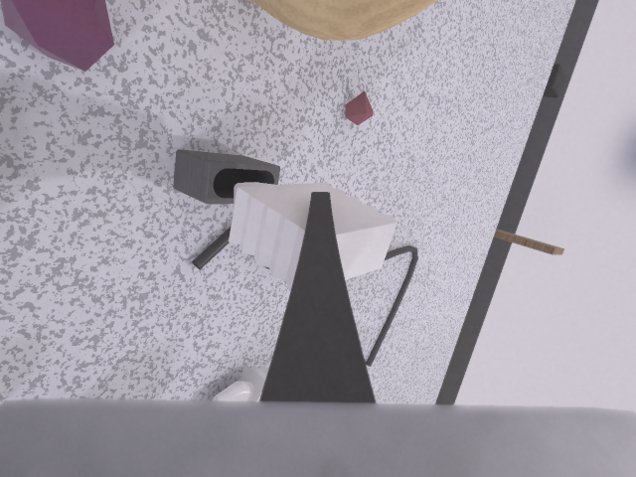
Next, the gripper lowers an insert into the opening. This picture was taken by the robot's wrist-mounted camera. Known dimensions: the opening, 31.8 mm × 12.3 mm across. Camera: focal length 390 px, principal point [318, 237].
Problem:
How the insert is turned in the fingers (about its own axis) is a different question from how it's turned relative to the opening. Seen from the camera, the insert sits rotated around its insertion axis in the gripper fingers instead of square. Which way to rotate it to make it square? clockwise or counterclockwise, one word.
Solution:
counterclockwise

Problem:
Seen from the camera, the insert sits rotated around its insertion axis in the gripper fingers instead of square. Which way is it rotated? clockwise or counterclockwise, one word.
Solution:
clockwise

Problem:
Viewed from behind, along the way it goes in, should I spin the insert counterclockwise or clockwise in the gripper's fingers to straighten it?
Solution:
counterclockwise

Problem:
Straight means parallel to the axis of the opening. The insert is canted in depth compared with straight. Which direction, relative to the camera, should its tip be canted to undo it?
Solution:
Away from the camera

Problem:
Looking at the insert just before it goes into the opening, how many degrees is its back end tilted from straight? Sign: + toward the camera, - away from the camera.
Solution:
-2°

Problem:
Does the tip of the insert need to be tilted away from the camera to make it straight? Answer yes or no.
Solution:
yes

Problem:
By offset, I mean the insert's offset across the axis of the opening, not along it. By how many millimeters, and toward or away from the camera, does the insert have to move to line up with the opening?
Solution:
5.5 mm away from the camera.

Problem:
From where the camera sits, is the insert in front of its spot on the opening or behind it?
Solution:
in front

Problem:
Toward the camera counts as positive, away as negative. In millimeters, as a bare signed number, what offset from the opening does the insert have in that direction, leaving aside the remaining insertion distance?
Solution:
5.5

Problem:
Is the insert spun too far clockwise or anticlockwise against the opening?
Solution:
anticlockwise

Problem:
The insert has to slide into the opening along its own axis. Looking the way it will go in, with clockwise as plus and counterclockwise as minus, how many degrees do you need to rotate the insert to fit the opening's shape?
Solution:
+4°

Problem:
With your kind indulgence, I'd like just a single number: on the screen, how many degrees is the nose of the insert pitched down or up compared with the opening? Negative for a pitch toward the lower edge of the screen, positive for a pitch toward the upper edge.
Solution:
+8°
